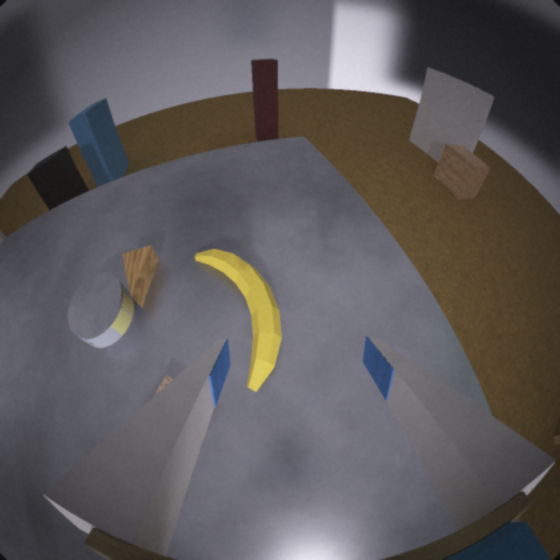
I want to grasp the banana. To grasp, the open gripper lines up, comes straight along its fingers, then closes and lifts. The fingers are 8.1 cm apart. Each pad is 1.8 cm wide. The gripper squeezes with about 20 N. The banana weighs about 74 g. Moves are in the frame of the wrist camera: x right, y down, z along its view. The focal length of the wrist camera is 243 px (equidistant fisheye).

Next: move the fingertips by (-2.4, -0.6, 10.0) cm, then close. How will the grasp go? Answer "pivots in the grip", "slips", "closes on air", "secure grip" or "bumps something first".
secure grip

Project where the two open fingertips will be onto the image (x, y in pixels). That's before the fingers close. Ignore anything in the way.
(225, 317) and (306, 316)

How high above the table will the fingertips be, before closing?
1.2 cm
